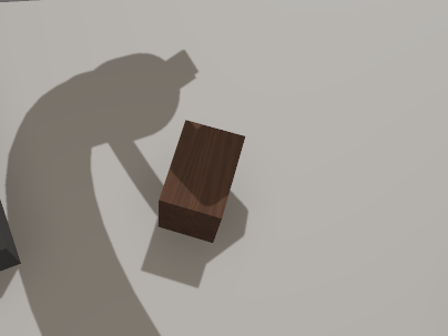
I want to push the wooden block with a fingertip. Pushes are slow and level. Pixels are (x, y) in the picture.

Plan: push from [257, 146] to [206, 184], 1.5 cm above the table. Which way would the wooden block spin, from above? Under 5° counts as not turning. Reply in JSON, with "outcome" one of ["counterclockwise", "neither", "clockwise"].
{"outcome": "neither"}
